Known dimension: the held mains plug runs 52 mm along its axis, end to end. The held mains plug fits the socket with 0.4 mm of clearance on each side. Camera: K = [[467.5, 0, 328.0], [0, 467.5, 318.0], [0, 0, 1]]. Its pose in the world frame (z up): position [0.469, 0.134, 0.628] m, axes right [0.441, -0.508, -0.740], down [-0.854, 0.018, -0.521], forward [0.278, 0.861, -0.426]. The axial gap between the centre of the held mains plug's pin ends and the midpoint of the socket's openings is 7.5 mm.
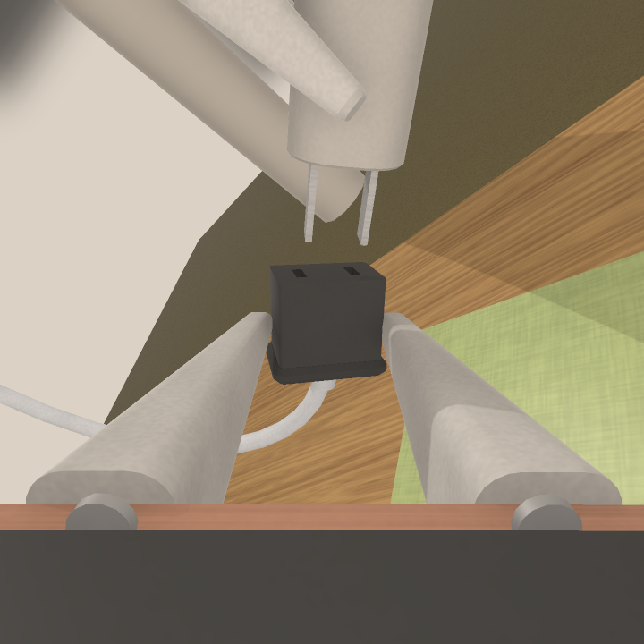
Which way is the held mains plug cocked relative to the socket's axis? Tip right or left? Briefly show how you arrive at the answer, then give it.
Tip at (334, 239)
30 mm back along its center line: (351, 98)
If it were straight, that would be at (338, 97)
The difference has a component of 11.9 px right
At about 4.89 px/mm, that's 11.9 / 4.89 = 2.4 mm
Its tail end leans asin(2.4 / 30) = 5° that way, so its tip points left
Final answer: left
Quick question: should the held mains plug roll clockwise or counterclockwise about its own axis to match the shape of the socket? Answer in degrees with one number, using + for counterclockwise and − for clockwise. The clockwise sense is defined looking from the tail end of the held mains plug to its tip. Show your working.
Across its tip, its midline runs from (304, 237) to (364, 241)
Matched to the socket, that would run from (304, 239) to (364, 239)
So it's rolled about 8° clockwise
Final answer: 8
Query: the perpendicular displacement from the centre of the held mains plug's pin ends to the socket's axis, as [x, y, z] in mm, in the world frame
[-1.7, -0.2, 1.8]
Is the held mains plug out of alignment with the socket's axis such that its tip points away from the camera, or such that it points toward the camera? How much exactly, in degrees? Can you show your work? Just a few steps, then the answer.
If it were straight, the held mains plug would be seen about 79° from end-on
It's seen about 68° from end-on
Its tail end leans 79 - 68 = 11° toward the camera, so its tip points away from the camera
Final answer: away, 11°
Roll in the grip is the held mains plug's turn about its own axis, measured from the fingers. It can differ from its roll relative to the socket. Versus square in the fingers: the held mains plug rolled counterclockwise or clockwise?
counterclockwise
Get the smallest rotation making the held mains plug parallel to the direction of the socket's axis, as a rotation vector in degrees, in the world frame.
[-8, 2, 10]
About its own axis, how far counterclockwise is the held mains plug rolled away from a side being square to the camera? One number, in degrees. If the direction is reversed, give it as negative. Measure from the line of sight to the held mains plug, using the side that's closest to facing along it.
8
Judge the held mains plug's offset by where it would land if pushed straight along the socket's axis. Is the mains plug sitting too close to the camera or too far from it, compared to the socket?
Too far
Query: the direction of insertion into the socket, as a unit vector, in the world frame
[-0.71, 0.33, -0.62]
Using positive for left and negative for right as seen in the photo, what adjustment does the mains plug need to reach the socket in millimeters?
+2.0 mm
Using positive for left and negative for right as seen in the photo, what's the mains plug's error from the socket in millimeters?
-2.0 mm
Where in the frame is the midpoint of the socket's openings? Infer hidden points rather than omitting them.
(325, 272)
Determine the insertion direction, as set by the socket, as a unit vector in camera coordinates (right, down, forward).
[-0.02, 0.94, 0.35]
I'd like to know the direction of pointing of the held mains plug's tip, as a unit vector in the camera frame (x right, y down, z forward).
[-0.10, 0.84, 0.53]
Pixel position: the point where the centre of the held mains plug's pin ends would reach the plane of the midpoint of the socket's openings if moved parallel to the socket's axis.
(334, 270)
